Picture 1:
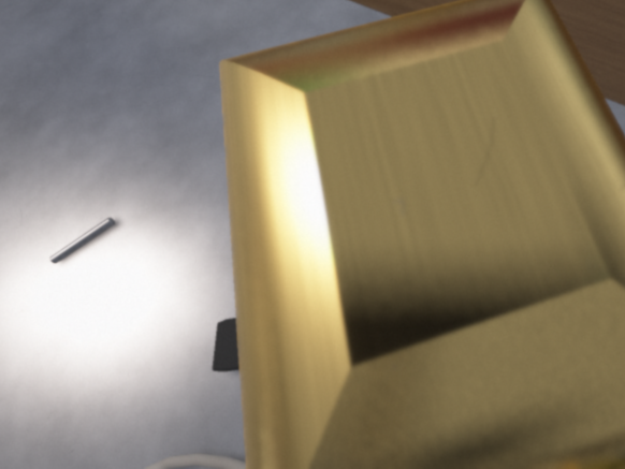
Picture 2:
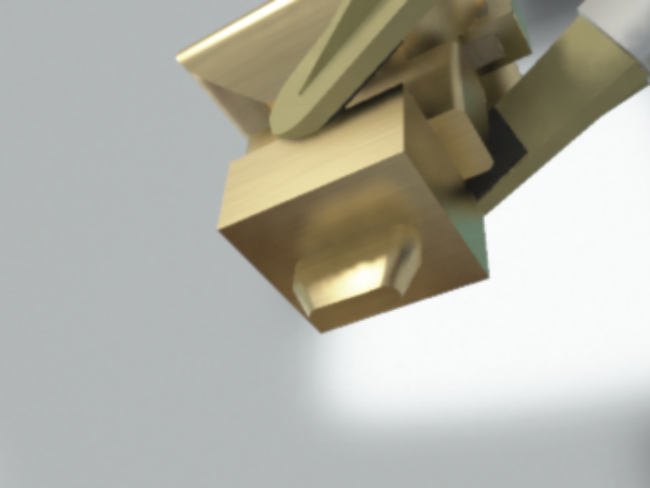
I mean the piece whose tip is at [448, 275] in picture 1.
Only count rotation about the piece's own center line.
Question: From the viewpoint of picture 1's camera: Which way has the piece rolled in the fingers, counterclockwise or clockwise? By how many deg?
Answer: 16 degrees counterclockwise
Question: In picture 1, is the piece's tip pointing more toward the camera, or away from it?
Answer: away
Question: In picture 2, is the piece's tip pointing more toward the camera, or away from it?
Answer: toward
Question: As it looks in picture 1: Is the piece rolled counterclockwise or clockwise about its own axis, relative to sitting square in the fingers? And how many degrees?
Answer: 16 degrees counterclockwise
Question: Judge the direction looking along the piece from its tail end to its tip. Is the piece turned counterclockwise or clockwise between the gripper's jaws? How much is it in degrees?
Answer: 16 degrees counterclockwise
